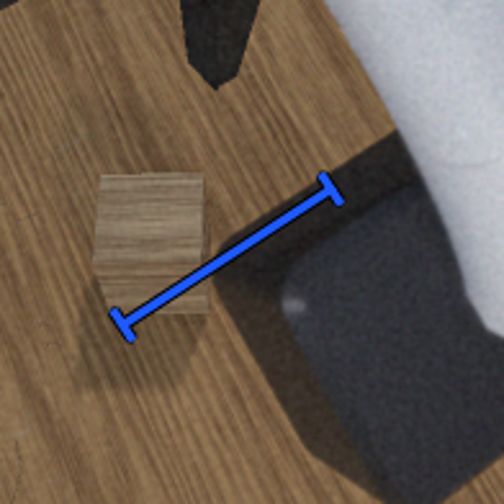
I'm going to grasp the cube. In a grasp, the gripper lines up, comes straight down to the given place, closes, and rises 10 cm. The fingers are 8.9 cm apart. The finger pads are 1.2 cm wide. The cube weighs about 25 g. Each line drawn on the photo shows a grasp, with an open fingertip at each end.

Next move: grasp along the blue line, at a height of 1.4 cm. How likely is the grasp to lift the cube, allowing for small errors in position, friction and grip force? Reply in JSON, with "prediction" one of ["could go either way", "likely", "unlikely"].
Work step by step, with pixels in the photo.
Open fingertips: [122, 325] and [330, 189]
Way in: clear.
The fingers overlap it by 2.0 cm from their tips.
They meet a corner or a slope.
That's too steep for friction to hold.
Answer: {"prediction": "unlikely"}
